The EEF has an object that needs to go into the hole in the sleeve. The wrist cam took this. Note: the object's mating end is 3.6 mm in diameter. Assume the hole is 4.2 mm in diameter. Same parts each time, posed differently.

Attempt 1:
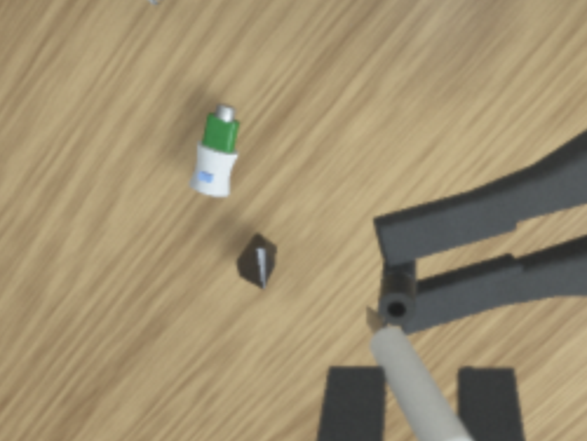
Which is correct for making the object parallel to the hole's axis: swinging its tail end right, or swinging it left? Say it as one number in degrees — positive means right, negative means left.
-21
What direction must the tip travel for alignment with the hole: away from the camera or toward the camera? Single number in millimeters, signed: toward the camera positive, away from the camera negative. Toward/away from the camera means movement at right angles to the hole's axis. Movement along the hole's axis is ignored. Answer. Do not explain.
-1.9

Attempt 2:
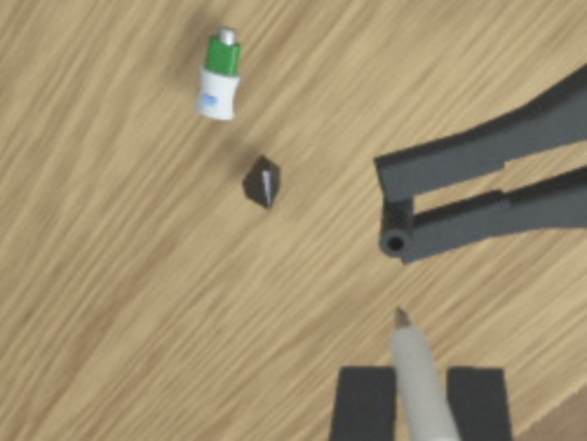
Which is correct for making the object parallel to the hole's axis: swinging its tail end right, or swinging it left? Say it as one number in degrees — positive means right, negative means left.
-9

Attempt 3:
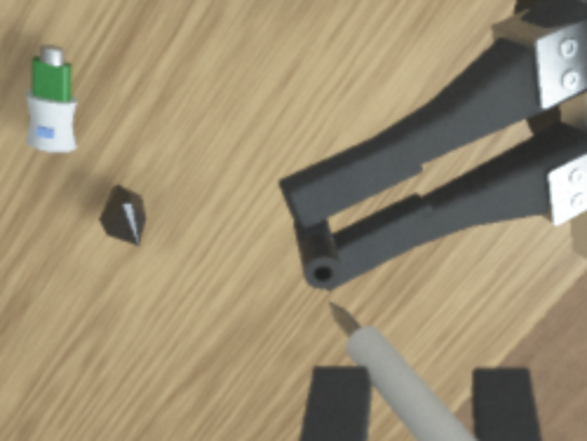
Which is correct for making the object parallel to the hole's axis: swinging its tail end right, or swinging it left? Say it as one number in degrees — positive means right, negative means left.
-18
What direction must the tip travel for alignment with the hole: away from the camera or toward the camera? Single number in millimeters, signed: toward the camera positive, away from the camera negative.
-0.1

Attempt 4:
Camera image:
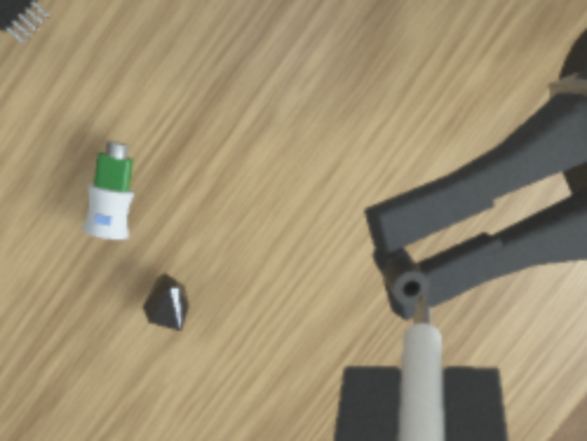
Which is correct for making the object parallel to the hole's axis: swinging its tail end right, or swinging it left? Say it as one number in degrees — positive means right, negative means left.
16
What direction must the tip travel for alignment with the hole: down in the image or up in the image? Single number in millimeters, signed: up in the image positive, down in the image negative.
-2.7

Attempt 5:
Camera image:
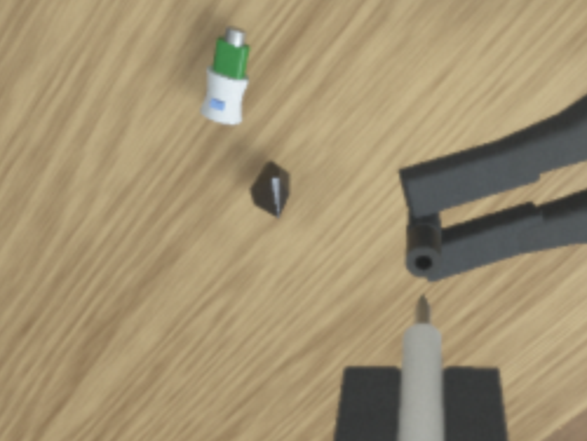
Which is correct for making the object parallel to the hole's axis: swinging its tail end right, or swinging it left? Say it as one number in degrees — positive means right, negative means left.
0
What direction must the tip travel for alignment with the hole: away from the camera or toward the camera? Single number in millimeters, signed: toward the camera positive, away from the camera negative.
0.0

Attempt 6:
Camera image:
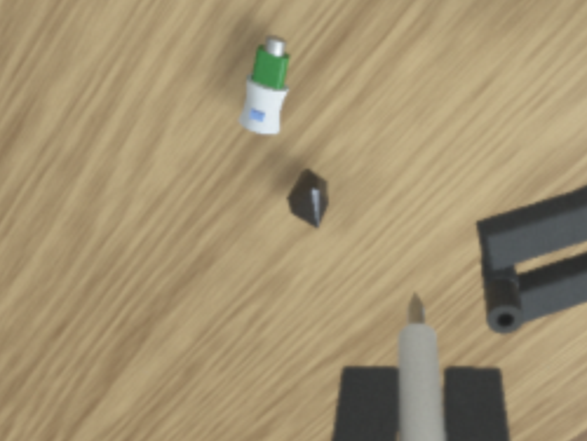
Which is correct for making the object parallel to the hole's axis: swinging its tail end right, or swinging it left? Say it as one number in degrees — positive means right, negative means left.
-3
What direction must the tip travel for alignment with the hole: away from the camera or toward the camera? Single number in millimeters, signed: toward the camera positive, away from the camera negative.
-12.2
